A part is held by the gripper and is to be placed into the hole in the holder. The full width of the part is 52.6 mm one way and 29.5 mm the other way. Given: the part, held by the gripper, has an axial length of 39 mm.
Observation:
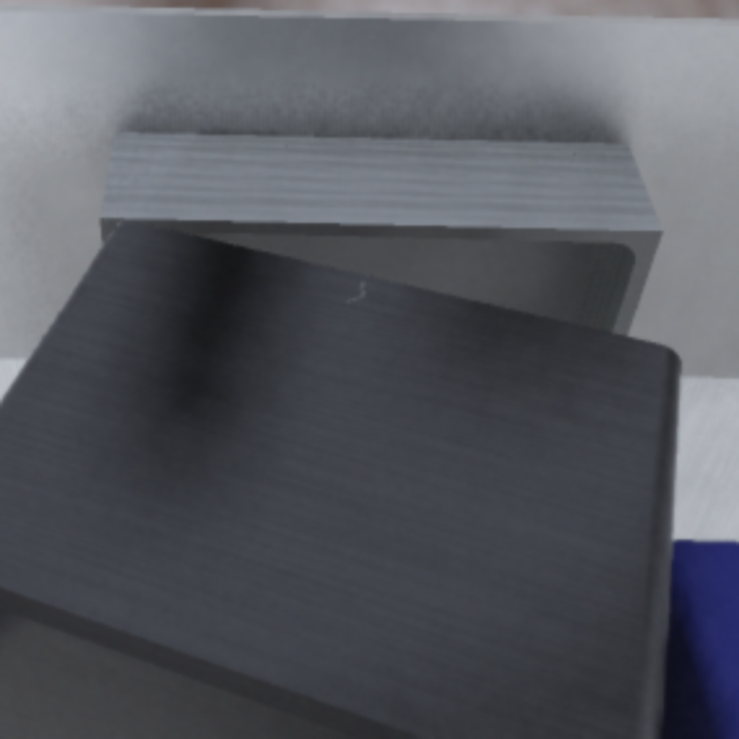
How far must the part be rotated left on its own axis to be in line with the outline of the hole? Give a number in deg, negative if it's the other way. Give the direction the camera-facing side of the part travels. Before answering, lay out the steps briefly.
Across its leading end, its midline runs from [138, 316] to [640, 447]
Matched to the hole, that would run from [137, 310] to [638, 453]
So it's rolled about 2° left
Answer: -2
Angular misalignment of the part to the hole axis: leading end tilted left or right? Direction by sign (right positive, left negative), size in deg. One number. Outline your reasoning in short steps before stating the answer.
Leading end at [372, 377]
30 mm back along its center line: [276, 665]
If it were straight, that would be at [398, 691]
The difference has a component of 119.7 px left
At about 12.92 px/mm, that's 119.7 / 12.92 = 9.3 mm
Its rear end leans asin(9.3 / 30) = 18° that way, so its leading end points right
Answer: 18
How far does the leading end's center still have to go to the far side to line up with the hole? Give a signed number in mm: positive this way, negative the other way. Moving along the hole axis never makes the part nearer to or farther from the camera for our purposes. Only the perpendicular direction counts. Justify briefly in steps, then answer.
Leading end at [372, 377], hole at [366, 335]
Gap along the axis ≈ 12.2 mm
Pushed straight in, it lands at [364, 286]
Its miss has a component of 49.8 px to the near side
Scale that way ≈ 6.15 px/mm
Offset = 49.8 / 6.15 = 8.1 mm
Answer: 8.1
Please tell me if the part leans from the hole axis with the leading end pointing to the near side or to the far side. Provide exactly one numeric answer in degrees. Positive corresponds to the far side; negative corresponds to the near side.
3
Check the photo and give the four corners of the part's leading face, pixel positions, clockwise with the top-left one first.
[126, 219], [672, 346], [613, 533], [147, 400]
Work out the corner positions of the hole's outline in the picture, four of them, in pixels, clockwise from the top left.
[117, 230], [641, 243], [581, 426], [134, 414]
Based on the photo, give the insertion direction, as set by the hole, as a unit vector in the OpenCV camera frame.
[0.03, -0.62, 0.79]
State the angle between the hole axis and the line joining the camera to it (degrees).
50 deg
